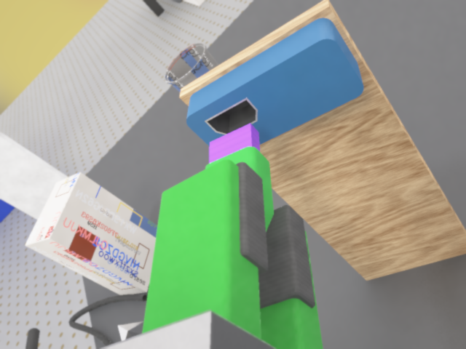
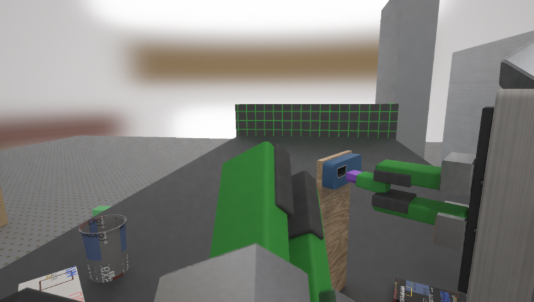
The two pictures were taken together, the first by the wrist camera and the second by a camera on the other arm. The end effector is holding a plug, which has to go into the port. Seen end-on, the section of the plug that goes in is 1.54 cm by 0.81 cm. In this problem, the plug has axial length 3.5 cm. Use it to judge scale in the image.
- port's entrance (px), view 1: (234, 119)
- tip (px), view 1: (236, 139)
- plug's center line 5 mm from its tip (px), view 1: (236, 151)
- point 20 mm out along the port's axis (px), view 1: (231, 163)
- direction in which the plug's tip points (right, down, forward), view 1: [-0.02, -0.79, 0.61]
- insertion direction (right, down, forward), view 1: [0.04, -0.75, 0.66]
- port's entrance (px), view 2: (341, 171)
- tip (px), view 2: (349, 175)
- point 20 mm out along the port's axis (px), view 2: (362, 175)
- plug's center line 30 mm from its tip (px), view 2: (382, 185)
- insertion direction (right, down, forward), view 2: [-0.74, -0.13, 0.66]
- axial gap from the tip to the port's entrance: 0.79 cm
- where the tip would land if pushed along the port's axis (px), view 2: (341, 173)
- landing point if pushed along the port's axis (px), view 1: (237, 123)
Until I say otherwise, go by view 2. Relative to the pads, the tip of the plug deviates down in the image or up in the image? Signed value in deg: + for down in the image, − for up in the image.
-5
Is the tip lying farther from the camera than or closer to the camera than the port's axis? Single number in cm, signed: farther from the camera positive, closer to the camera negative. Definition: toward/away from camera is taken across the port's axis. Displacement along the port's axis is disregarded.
+0.05
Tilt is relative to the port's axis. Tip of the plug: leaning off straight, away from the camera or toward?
Toward
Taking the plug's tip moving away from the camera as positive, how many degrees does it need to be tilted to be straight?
2°
